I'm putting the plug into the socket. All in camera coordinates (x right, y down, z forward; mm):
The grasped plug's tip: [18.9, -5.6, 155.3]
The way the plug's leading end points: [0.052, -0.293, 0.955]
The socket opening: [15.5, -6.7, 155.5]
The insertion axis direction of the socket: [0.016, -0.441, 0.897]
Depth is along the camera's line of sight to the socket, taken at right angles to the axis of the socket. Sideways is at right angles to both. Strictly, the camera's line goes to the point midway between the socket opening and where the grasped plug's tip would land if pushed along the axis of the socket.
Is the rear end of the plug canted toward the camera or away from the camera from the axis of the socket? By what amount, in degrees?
toward, 9°
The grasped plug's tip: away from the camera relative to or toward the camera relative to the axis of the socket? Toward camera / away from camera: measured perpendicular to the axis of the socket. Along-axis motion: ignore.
away
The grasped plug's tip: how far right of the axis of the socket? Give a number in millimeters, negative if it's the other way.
3.1
